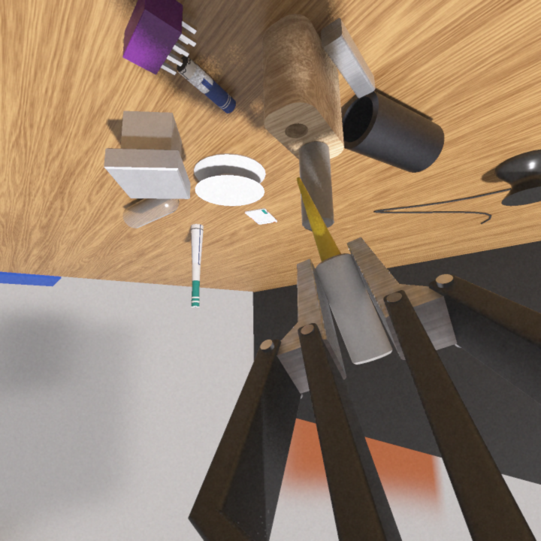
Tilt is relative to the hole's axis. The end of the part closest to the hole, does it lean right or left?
It leans left.
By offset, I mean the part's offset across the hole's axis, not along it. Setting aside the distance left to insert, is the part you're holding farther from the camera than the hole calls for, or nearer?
Nearer
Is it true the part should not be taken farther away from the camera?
No
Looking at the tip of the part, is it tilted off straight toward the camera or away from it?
Away
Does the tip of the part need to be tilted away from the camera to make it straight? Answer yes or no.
no
